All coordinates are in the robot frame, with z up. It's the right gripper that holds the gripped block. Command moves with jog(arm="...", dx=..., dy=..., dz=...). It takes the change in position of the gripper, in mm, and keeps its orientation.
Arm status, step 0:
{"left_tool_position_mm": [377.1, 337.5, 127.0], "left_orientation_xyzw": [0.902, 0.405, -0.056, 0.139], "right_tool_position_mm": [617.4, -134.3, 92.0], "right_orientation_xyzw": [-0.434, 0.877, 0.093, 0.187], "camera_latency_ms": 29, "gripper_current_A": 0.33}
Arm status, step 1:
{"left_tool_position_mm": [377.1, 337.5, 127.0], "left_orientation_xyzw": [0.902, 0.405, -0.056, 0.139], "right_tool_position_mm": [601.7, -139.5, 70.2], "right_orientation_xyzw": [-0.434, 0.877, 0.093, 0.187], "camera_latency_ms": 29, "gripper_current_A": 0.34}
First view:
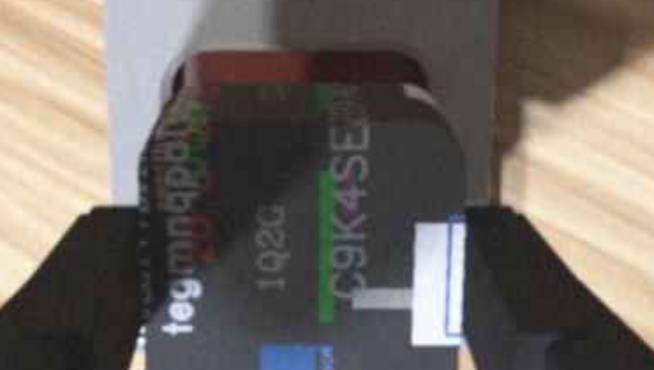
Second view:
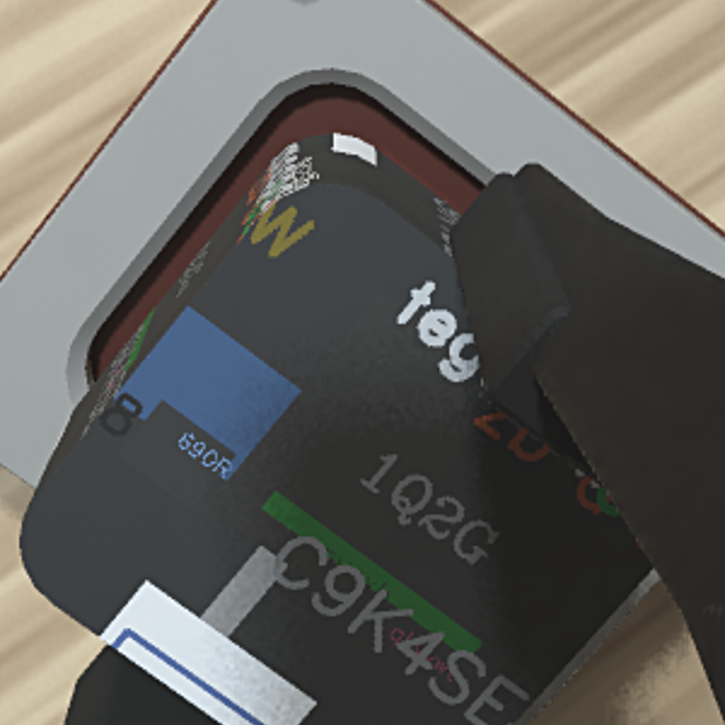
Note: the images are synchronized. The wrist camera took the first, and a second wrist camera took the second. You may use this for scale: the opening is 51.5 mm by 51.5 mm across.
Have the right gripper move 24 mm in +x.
jog(arm="right", dx=24.0, dy=0.0, dz=0.0)
